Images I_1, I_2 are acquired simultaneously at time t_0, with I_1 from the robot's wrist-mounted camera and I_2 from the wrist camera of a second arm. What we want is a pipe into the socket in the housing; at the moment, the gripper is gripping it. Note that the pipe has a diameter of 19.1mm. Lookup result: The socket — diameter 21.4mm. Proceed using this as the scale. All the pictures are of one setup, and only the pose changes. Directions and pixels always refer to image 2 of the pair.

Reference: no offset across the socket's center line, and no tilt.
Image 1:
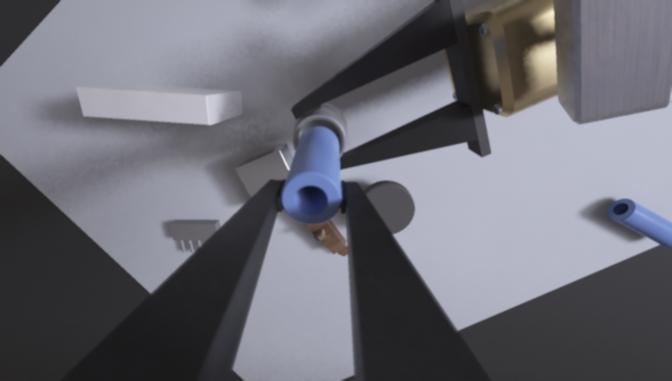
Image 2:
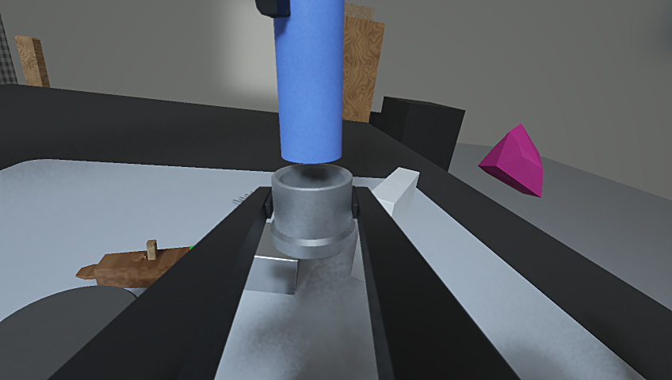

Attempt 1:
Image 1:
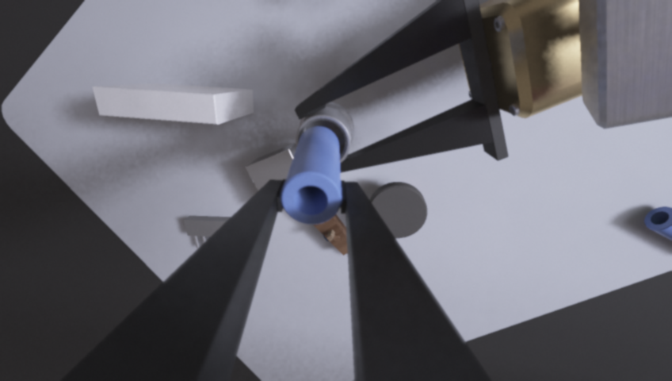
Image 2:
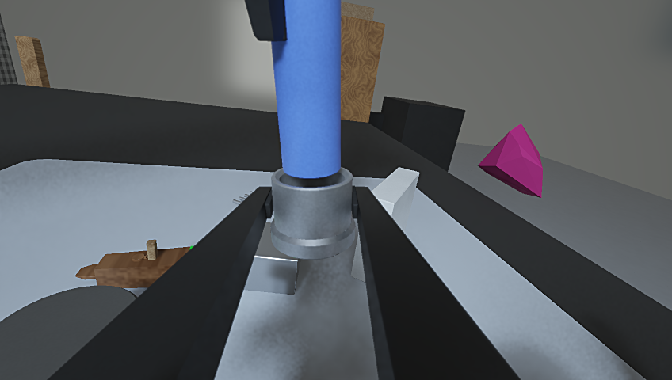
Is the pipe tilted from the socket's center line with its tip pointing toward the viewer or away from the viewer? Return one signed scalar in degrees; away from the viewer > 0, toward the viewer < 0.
+4
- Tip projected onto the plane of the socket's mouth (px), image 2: [312, 172]
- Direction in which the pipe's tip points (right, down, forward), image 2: [0.01, 0.90, 0.44]

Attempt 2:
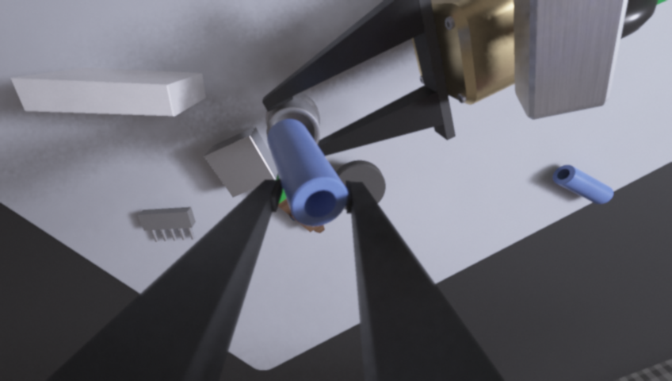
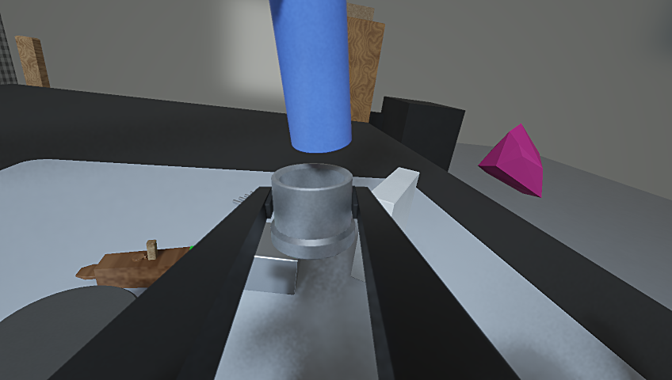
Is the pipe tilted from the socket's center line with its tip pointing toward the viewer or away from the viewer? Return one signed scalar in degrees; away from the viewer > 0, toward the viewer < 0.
+10
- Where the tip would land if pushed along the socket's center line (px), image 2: [322, 173]
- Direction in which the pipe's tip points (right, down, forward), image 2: [0.07, 0.84, 0.54]

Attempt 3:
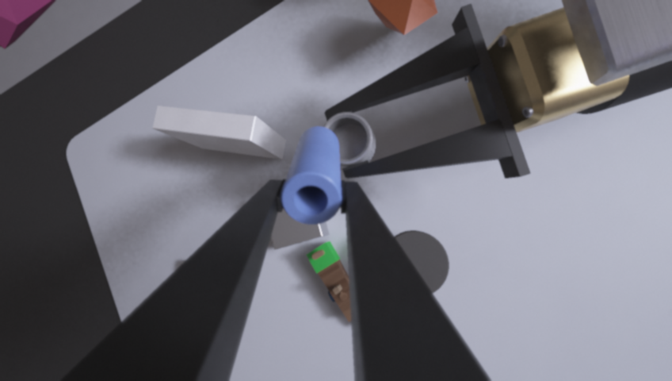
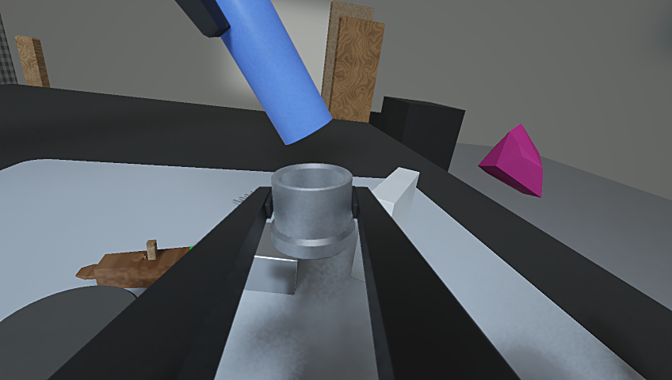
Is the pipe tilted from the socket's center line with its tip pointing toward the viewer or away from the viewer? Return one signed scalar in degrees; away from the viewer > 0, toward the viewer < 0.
-3
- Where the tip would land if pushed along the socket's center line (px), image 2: [309, 163]
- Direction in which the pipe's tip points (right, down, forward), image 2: [0.47, 0.82, 0.32]
